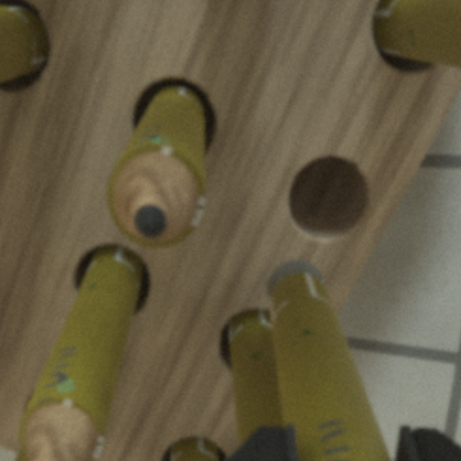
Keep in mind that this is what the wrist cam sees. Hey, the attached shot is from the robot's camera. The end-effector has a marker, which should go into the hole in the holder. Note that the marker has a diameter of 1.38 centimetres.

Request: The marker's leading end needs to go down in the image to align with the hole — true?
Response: No
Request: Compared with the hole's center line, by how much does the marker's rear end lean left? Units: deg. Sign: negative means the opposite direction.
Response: +2
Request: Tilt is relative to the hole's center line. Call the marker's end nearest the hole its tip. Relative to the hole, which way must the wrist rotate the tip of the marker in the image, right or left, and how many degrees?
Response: Left, 2 degrees
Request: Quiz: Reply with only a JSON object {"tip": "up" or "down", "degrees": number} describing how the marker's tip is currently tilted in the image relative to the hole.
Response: {"tip": "down", "degrees": 2}
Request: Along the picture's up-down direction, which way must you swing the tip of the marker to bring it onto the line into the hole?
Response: Upward
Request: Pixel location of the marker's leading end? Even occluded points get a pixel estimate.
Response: (295, 287)
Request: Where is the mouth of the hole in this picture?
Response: (328, 199)
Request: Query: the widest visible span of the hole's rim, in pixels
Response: 85
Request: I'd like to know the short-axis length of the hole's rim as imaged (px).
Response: 77
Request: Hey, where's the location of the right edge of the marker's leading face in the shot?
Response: (319, 287)
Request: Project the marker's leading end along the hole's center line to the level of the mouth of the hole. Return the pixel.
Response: (290, 274)
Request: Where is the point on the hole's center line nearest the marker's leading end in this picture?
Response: (335, 209)
